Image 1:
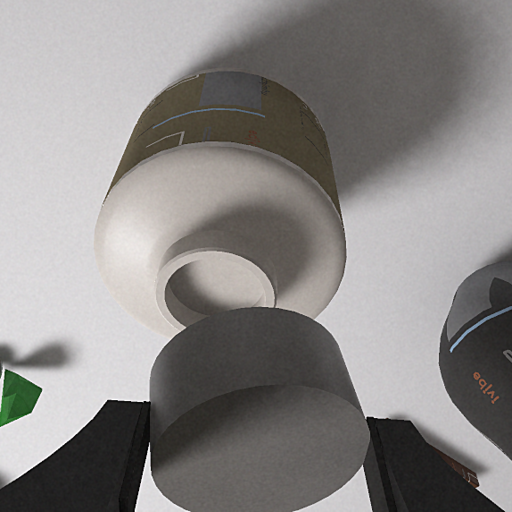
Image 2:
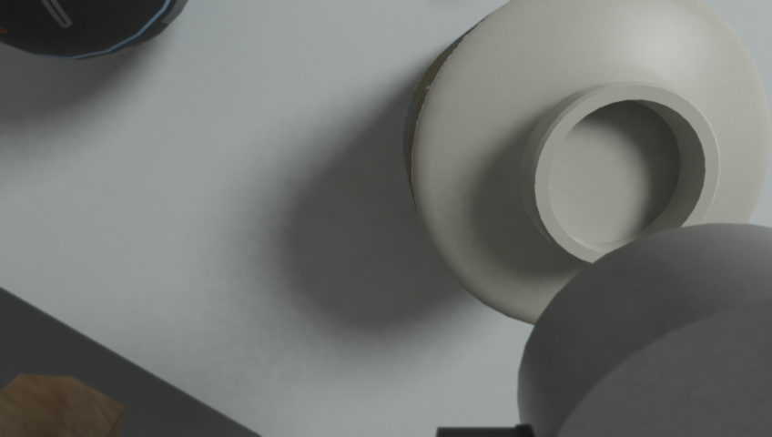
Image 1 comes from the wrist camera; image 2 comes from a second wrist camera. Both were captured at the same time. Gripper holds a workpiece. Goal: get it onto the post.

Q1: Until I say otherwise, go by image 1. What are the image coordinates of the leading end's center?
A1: (246, 378)
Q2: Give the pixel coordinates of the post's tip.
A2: (214, 298)
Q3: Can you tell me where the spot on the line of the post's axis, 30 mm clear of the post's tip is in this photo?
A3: (206, 376)
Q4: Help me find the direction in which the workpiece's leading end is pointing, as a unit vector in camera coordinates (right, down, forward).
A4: [-0.11, -0.58, 0.80]
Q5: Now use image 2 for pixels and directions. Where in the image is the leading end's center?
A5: (702, 397)
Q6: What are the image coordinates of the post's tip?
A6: (626, 179)
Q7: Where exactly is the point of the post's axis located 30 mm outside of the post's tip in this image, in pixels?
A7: (726, 215)
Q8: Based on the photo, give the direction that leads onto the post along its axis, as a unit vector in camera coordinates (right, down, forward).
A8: [0.00, -0.25, 0.97]
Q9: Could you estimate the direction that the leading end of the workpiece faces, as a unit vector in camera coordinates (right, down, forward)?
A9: [0.17, -0.25, 0.95]
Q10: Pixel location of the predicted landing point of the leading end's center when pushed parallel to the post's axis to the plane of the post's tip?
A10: (568, 268)
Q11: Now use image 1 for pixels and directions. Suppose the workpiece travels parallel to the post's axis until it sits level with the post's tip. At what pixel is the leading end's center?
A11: (251, 252)
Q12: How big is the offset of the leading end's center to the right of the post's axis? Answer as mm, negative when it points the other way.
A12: 9.4
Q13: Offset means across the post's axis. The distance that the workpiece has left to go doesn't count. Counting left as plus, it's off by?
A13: -9.4 mm
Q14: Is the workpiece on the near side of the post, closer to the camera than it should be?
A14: Yes
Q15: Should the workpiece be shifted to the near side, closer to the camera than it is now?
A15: No
